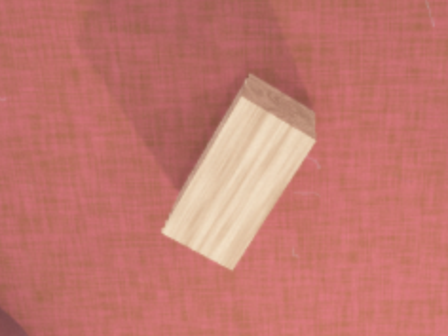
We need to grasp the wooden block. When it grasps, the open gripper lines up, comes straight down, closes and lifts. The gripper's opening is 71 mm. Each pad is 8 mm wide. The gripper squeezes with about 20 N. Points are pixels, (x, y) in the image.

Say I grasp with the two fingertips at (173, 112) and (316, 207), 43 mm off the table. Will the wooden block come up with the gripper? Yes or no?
Yes
